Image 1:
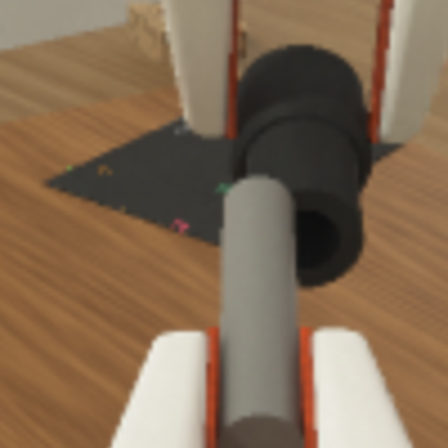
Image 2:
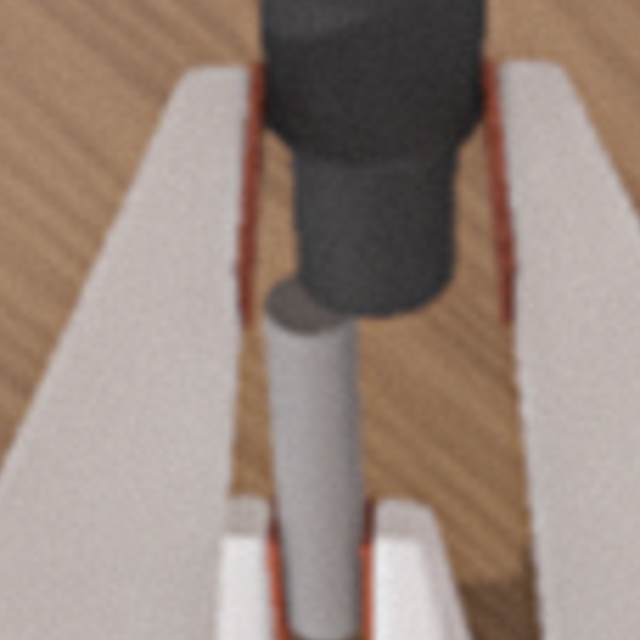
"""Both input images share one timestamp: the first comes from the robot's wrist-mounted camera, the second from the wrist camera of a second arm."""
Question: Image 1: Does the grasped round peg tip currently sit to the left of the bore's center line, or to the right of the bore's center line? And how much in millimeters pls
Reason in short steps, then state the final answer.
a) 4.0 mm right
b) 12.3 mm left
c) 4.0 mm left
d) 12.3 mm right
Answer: Leading end at [258, 206], bore at [304, 240]
Gap along the axis ≈ 0.2 mm
Pushed straight in, it lands at [258, 205]
Its miss has a component of 45.6 px to the left
Scale that way ≈ 11.32 px/mm
Offset = 45.6 / 11.32 = 4.0 mm
So: c
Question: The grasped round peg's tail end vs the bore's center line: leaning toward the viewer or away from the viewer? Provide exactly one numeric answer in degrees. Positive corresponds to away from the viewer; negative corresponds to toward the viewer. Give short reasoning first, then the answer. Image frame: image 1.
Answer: If it were straight, the grasped round peg would be seen about 33° from end-on
It's seen about 33° from end-on
Its tail end leans 33 - 33 = 0°
So: 0
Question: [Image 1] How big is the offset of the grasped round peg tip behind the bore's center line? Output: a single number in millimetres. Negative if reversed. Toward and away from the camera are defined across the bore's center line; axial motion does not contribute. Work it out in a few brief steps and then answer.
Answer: Image 1: leading end at [258, 206], bore at [304, 240]
Image 2: leading end at [310, 302], bore at [375, 262]
Let g be the gap along the axis, d the offset away from image 1's camera, and s the offset to the right in image 1
s ≈ -4.0 mm
In image 1 it looks -3.1 mm out along the axis: 0.57 g + 0.82 d + 0.02 s = -3.1
In image 2 it looks 2.5 mm out along the axis: 0.74 g - 0.68 d + 0.04 s = 2.5
Solving: g = 0.1 mm, d = -3.8 mm
So: -3.8
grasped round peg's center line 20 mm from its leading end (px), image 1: [259, 349]
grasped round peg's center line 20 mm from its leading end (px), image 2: [321, 510]
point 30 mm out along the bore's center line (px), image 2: [379, 557]
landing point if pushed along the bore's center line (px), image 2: [310, 300]
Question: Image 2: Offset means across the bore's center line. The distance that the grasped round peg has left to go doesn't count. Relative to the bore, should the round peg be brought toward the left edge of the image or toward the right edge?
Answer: It should be brought toward the right edge.
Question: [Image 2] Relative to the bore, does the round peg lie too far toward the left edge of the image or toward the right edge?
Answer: It lies too far toward the left edge.
